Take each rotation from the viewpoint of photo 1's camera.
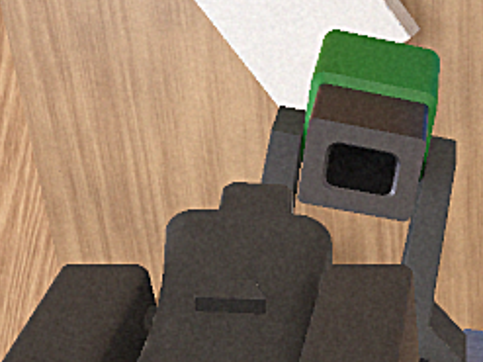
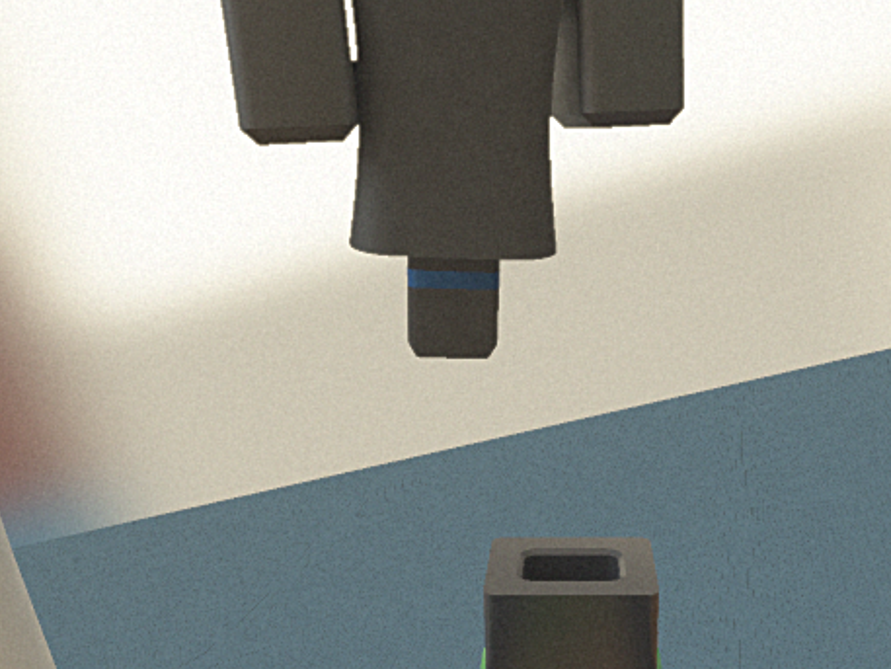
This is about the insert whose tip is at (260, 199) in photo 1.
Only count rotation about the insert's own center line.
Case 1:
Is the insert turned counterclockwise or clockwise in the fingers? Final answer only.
clockwise
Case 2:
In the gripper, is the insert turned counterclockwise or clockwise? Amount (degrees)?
7° clockwise
